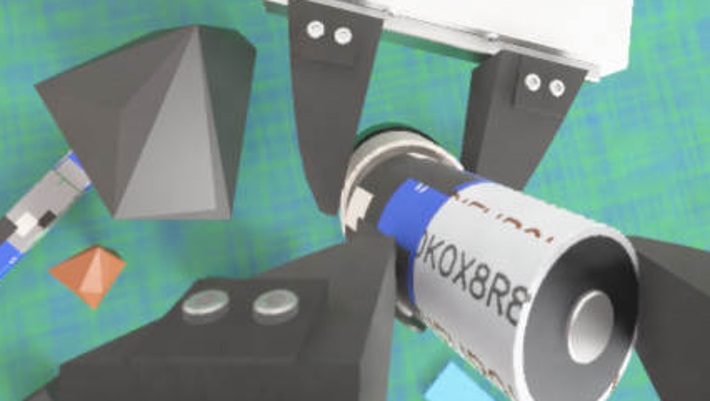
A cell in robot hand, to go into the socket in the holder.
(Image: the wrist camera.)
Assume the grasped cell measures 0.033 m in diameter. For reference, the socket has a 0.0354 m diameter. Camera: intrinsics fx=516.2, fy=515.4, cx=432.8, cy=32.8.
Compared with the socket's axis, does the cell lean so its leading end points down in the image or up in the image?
Up
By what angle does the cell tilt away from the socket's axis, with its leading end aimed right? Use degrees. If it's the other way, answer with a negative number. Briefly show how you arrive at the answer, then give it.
Leading end at (401, 214)
50 mm back along its center line: (538, 296)
If it were straight, that would be at (433, 283)
The difference has a component of 113.1 px right
At about 5.4 px/mm, that's 113.1 / 5.4 = 20.9 mm
Its tail end leans asin(20.9 / 50) = 25° that way, so its leading end points left
Answer: -25
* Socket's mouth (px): (409, 208)
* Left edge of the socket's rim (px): (345, 211)
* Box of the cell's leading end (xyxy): [344, 152, 450, 277]
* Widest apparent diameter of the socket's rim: 131 px
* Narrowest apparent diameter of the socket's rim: 123 px
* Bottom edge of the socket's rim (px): (408, 274)
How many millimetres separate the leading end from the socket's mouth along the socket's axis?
Hard to tell from nearly end-on: probably 1 to 18 mm. A look from the side would help.
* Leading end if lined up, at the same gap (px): (412, 214)
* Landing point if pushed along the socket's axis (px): (398, 208)
